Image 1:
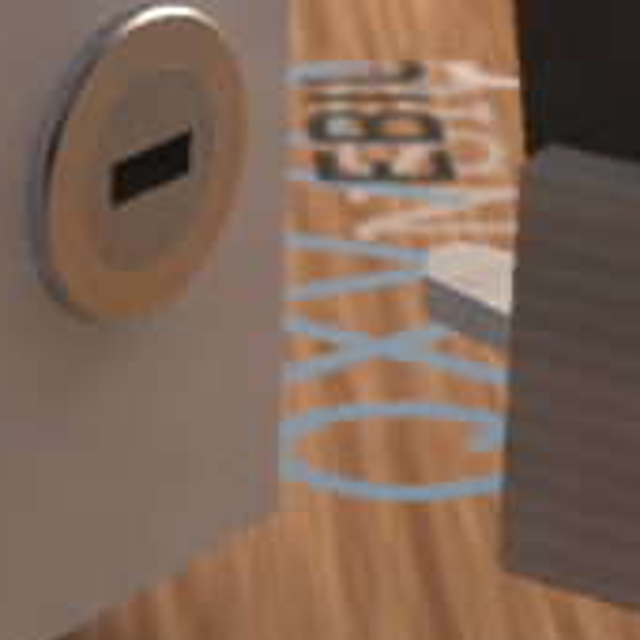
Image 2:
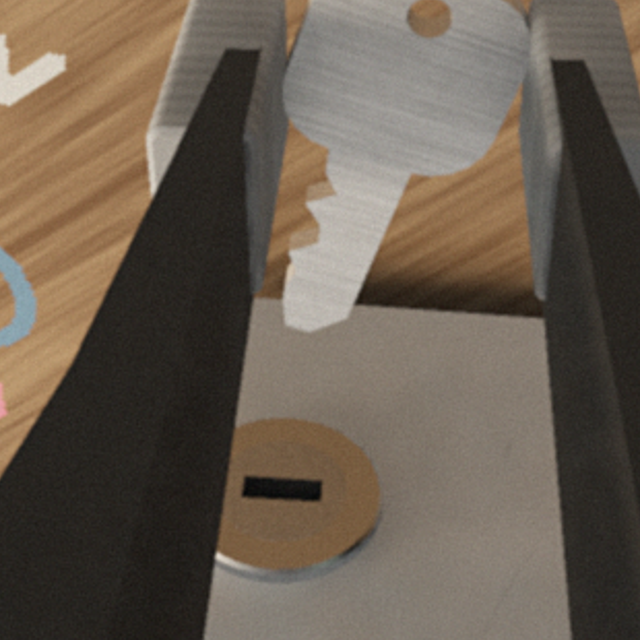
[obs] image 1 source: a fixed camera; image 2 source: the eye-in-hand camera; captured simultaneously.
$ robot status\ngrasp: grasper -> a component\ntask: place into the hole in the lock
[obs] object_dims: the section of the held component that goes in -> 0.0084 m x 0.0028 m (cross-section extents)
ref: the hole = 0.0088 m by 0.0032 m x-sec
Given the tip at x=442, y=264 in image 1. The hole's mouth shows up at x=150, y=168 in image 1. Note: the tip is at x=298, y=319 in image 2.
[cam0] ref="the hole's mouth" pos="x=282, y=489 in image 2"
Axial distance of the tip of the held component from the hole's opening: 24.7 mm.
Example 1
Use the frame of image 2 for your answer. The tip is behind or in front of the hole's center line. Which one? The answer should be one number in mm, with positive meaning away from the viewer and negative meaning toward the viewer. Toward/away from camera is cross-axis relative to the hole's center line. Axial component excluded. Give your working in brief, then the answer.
Image 2: tip at x=298, y=319, hole at x=282, y=489
Image 1: tip at x=442, y=264, hole at x=150, y=168
Let g be the gap along the axis, d the offset away from image 2's camera, and s the offset to the right in image 2
s ≈ 0.6 mm
In image 2 it looks 16.7 mm out along the axis: 0.67 g + 0.75 d = 16.7
In image 1 it looks 0.7 mm across the axis (down is positive): 0.88 d + 0.48 s = 0.7
Solving: g = 24.4 mm, d = 0.5 mm
=> 0.5

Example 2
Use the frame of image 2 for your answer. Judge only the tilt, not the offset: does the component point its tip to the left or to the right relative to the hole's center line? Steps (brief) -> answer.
Tip at x=298, y=319
30 mm back along its center line: x=397, y=84
If it were straight, that would be at x=315, y=68
The difference has a component of 82.9 px to the right
At about 11.07 px/mm, that's 82.9 / 11.07 = 7.5 mm
Its tail end leans asin(7.5 / 30) = 14° that way, so its tip points to the left
=> left
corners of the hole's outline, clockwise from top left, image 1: x=110, y=165, x=190, y=129, x=190, y=172, x=110, y=208
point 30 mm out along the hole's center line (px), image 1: x=516, y=276
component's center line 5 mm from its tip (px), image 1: x=494, y=289
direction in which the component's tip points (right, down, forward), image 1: [-0.57, -0.35, 0.74]
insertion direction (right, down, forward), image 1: [-0.76, -0.27, 0.59]
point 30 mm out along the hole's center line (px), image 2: x=295, y=281
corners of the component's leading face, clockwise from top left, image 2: x=288, y=307, x=311, y=313, x=309, y=332, x=285, y=325
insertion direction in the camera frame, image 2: [-0.13, 0.84, 0.53]
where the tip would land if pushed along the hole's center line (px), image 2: x=287, y=486
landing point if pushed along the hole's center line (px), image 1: x=145, y=177

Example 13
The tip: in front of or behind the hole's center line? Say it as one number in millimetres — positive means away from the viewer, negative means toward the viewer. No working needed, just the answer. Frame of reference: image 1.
-0.3
